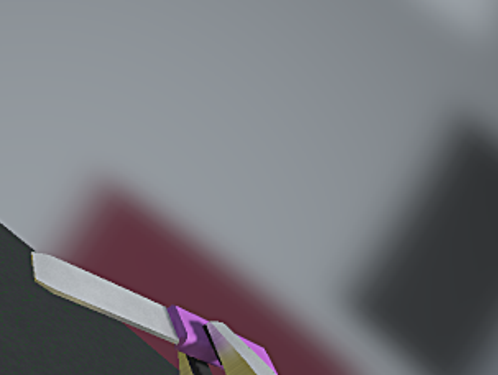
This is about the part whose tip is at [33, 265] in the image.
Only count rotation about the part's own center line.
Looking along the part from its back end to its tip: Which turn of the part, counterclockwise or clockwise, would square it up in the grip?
counterclockwise
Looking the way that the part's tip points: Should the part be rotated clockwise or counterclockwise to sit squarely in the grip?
counterclockwise
